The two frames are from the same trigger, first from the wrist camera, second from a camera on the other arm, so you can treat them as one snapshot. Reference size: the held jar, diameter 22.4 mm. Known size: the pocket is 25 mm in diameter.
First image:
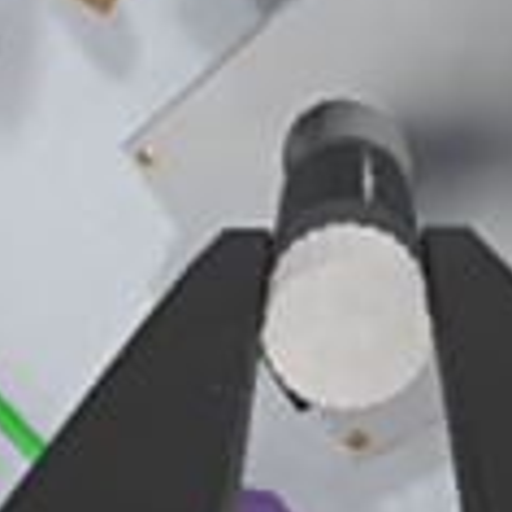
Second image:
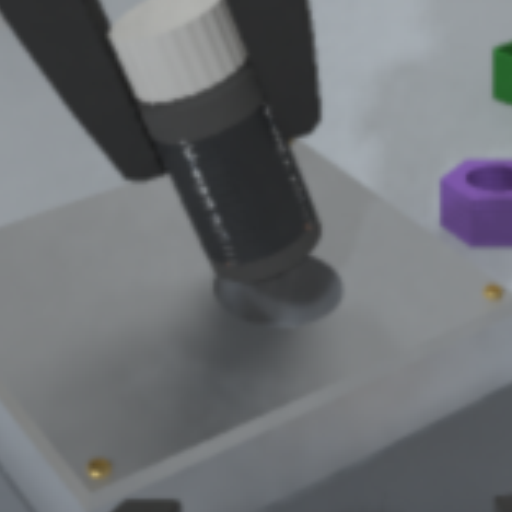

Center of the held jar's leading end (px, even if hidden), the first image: (345, 195)
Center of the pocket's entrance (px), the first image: (346, 168)
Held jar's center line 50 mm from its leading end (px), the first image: (347, 328)
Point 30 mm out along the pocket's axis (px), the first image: (273, 224)
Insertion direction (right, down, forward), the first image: [0.39, -0.20, 0.90]
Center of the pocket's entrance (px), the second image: (278, 286)
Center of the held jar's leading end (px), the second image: (269, 253)
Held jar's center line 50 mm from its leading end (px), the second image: (171, 23)
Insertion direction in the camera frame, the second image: [-0.05, 0.79, 0.61]
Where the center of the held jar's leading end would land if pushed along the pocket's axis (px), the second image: (269, 276)
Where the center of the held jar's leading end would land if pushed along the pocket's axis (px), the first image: (356, 185)
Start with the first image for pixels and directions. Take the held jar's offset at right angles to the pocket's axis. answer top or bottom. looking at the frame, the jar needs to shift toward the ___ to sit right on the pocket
top
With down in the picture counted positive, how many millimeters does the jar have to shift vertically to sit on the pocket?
-3 mm
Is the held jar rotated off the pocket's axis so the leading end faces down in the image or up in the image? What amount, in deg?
Up, 0.5°
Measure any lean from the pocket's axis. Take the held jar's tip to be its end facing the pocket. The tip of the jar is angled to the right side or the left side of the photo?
It is angled to the left side.
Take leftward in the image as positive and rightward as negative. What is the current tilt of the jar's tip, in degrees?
21.9°
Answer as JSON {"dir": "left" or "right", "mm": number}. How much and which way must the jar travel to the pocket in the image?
{"dir": "left", "mm": 2}
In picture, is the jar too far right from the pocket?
Yes
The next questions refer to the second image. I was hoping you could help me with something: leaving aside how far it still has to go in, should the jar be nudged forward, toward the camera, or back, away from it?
forward
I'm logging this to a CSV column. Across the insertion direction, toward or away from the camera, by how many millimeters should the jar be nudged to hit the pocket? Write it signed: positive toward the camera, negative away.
3
